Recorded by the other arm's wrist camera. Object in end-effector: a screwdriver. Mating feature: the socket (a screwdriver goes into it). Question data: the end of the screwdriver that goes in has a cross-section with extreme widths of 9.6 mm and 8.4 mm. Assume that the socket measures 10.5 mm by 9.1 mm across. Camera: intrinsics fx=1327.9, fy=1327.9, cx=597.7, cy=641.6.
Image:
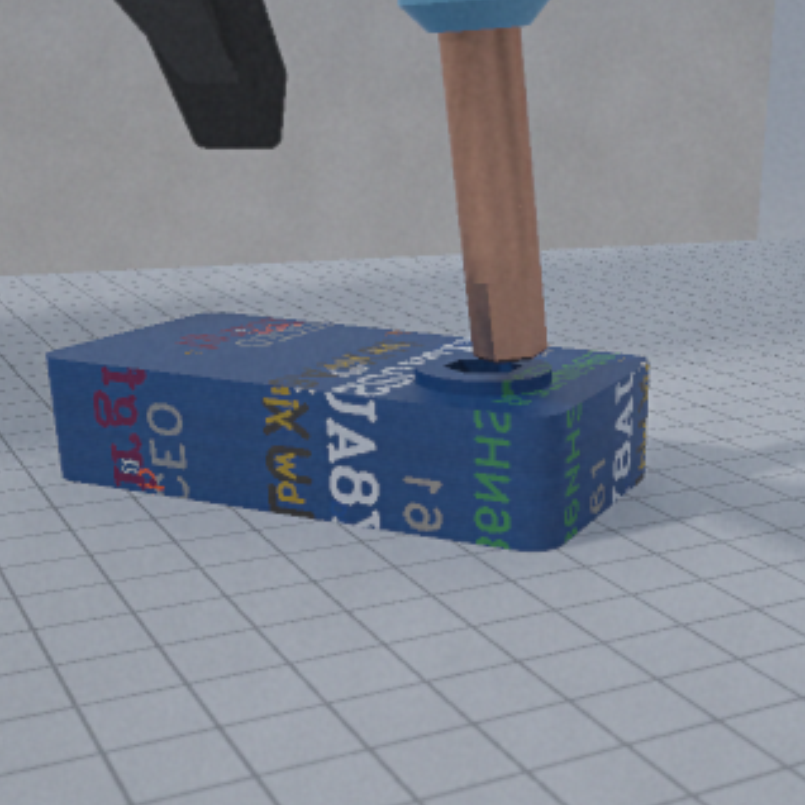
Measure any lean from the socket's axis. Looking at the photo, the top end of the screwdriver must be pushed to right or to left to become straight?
right
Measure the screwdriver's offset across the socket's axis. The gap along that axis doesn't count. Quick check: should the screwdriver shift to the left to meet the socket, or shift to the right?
It should shift to the left.
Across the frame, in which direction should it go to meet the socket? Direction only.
left
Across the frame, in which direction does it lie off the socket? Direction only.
right
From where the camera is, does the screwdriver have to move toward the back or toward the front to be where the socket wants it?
back
